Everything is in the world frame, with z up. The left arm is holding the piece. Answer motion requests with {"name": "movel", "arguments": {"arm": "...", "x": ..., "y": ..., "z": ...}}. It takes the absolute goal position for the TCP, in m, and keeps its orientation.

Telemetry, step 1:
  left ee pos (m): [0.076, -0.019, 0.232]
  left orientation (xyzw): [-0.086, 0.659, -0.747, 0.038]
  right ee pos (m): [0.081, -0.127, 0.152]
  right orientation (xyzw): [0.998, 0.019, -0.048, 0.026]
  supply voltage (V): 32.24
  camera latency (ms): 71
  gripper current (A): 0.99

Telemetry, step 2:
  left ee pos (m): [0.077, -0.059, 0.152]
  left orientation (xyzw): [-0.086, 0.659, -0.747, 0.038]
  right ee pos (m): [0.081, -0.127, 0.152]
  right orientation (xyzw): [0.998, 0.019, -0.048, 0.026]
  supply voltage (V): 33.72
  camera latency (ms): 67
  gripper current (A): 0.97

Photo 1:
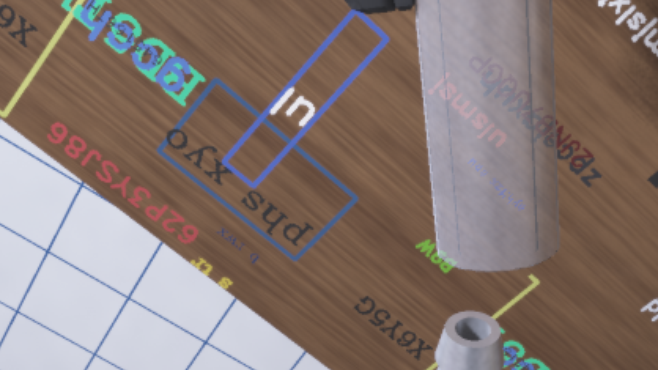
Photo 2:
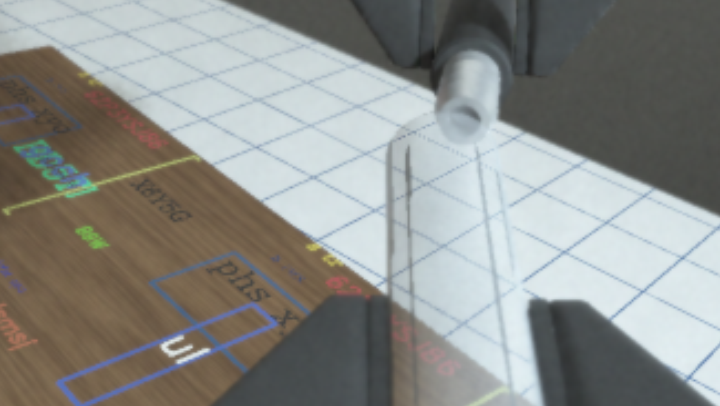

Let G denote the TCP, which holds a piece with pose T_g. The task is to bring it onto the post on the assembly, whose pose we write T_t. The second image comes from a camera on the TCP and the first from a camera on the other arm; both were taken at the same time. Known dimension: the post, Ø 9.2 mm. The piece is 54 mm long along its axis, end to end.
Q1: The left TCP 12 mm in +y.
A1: {"name": "movel", "arguments": {"arm": "left", "x": 0.077, "y": -0.047, "z": 0.152}}
